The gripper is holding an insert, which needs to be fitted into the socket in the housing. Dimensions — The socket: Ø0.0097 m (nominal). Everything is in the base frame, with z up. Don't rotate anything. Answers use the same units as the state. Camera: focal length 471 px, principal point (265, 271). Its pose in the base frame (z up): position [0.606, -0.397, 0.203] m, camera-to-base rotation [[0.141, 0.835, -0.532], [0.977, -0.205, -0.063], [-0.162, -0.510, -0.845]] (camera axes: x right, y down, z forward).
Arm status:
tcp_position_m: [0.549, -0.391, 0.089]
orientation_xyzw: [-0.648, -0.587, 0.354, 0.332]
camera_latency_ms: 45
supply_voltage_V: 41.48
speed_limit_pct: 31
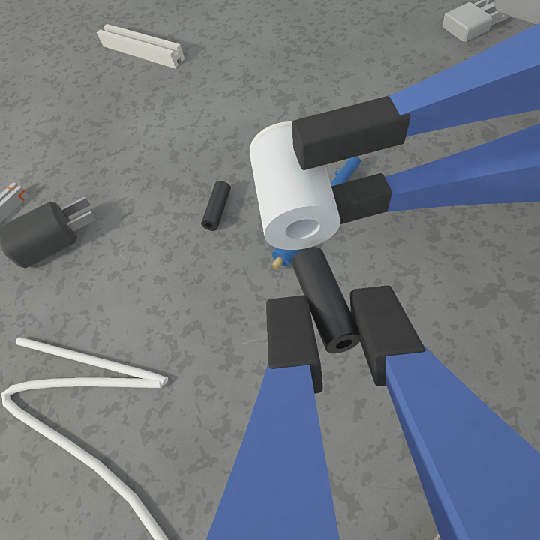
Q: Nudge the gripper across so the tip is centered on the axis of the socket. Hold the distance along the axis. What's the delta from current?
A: [0.000, 0.000, 0.005]
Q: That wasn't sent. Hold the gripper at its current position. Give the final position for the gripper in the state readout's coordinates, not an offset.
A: [0.549, -0.391, 0.089]
